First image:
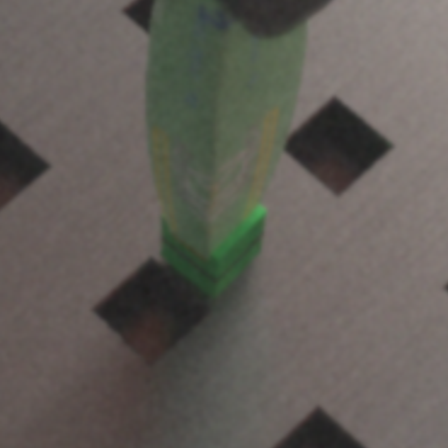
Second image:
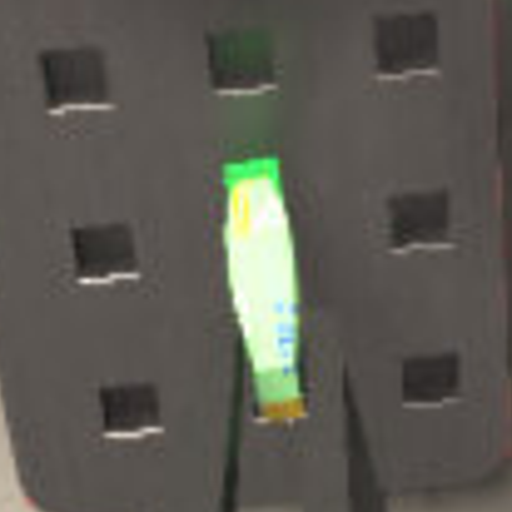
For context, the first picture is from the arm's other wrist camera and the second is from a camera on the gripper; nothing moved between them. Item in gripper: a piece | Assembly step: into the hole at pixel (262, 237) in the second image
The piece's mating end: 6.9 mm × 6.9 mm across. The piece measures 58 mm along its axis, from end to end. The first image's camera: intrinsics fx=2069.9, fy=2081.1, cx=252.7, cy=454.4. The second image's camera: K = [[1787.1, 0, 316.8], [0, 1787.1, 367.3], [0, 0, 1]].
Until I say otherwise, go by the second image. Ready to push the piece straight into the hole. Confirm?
No. Tilt the piece's rear end 2.2° to the left, pivoting on its tip. Turn it 3.5° clockwise, as seen from its rear end. Move the piece 0.8 mm to the right and 8.2 mm further from the camera. Then guide it straight in.
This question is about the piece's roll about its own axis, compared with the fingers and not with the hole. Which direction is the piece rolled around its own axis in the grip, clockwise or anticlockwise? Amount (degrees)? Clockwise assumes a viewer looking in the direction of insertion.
8.8° anticlockwise
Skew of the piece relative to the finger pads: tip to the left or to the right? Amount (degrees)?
4.4° left
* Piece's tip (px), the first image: x=210, y=255
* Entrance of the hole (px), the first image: x=151, y=310
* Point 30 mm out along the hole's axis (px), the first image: x=144, y=144
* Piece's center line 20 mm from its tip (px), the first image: x=219, y=150
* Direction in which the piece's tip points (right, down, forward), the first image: [-0.06, 0.37, 0.93]
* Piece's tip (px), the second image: x=255, y=184
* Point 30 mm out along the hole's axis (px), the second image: x=264, y=337
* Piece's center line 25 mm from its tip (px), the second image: x=264, y=262
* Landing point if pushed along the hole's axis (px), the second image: x=255, y=183
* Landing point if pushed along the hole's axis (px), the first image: x=210, y=256
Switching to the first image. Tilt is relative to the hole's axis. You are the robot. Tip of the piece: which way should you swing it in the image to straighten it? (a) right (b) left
a
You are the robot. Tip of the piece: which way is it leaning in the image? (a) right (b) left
b
